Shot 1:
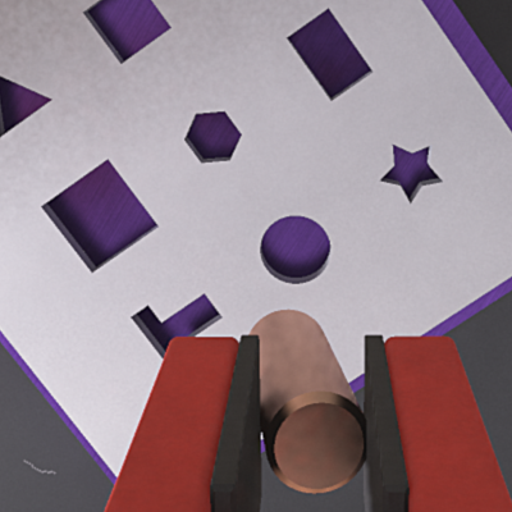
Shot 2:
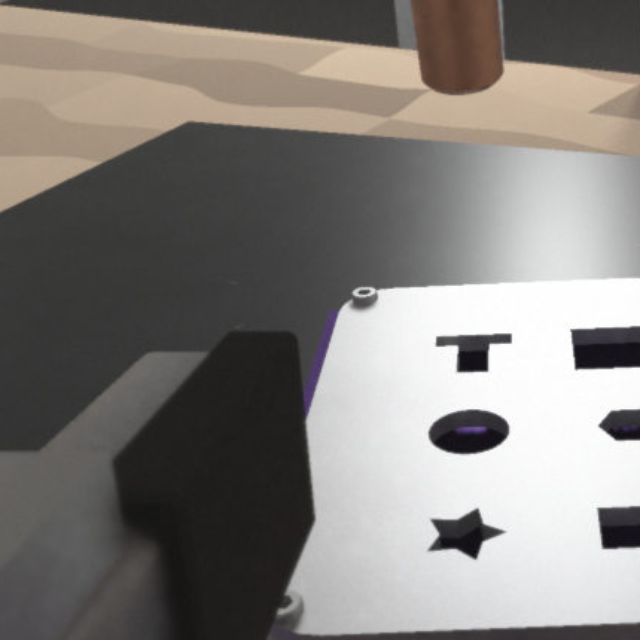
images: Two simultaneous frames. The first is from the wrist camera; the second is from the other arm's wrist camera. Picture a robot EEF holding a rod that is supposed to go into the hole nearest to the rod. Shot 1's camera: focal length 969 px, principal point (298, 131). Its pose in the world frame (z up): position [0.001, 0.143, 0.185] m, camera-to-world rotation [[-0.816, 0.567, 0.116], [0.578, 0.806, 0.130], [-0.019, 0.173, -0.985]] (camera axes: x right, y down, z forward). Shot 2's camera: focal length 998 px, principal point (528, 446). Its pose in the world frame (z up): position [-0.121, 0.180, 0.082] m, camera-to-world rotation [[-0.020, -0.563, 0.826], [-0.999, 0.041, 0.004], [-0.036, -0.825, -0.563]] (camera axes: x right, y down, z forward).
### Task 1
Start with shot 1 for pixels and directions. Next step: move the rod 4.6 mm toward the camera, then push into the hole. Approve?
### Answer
Not yet. That move goes the wrong way. Swing the rod's tail end 8° left and 4° away from the camera, pivoting on its tip. Shift the rod 4.6 mm away from the camera. Then slide it straight in.
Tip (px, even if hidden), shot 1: (285, 347)
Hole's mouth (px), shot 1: (295, 249)
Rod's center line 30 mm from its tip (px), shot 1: (312, 426)
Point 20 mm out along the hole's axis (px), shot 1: (293, 278)
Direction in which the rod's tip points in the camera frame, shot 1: [-0.13, -0.11, 0.99]
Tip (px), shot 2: (463, 80)
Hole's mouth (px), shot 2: (469, 431)
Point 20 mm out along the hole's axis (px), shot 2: (461, 340)
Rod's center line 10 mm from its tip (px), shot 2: (455, 14)
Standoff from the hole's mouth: 66.6 mm
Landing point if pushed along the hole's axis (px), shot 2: (488, 437)
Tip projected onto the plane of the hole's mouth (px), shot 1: (295, 230)
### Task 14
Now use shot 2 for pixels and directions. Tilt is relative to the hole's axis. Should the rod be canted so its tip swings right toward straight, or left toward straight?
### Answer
Left
